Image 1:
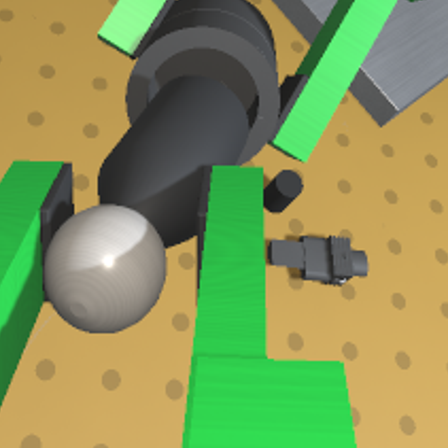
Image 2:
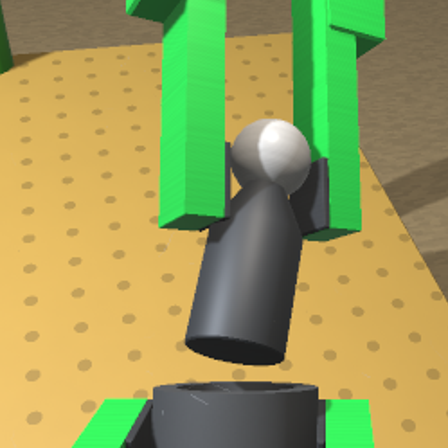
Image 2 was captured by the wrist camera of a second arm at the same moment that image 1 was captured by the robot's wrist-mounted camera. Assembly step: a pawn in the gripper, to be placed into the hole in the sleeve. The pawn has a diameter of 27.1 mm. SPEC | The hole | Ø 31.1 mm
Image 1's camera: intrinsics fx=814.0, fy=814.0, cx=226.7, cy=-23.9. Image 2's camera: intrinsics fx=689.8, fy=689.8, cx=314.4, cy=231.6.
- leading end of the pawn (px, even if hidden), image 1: (200,120)
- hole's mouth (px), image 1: (202,101)
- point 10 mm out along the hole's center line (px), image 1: (200,114)
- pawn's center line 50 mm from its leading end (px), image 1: (125,236)
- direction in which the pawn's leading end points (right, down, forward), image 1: [0.29, -0.33, 0.90]
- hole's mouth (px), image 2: (236,386)
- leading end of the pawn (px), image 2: (234,352)
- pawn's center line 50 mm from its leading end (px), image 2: (265,188)
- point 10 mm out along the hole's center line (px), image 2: (237,348)
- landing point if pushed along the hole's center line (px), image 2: (233,386)
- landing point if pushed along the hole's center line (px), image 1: (202,108)
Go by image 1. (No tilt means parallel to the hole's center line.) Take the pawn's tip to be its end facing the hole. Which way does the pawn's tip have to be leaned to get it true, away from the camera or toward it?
Away
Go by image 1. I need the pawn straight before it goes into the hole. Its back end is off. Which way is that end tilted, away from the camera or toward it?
Away from the camera.
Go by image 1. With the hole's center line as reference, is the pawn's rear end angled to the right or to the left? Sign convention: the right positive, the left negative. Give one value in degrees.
-13
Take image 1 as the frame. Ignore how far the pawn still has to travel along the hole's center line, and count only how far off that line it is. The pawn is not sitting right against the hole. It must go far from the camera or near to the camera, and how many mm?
Near to the camera, by 2.0 mm.
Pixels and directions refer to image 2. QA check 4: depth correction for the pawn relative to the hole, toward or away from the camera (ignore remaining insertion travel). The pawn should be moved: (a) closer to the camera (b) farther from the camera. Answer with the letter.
a
